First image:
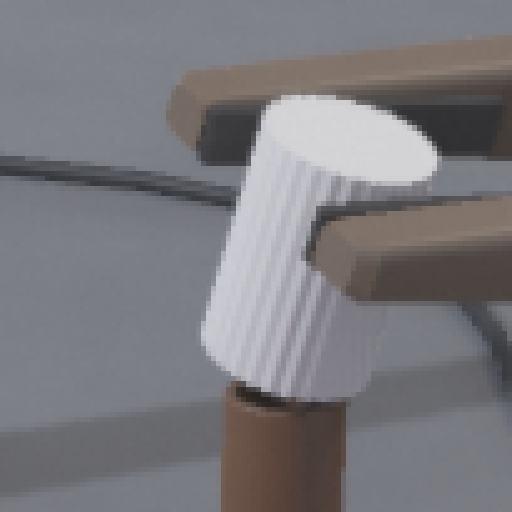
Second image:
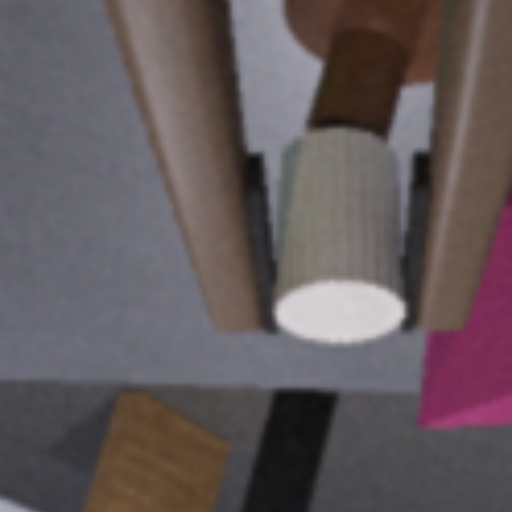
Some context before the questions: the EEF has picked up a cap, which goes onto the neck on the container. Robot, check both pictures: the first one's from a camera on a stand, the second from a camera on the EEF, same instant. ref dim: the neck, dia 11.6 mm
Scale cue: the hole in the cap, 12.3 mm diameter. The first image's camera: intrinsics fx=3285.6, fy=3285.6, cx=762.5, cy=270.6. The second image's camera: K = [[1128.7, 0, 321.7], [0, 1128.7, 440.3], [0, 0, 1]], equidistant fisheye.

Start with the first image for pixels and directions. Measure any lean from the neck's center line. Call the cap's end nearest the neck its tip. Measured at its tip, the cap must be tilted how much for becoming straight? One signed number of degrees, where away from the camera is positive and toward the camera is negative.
-9°
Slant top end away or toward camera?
away
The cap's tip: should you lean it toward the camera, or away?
toward
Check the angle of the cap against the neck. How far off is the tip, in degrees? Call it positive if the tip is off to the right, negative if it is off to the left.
-13°
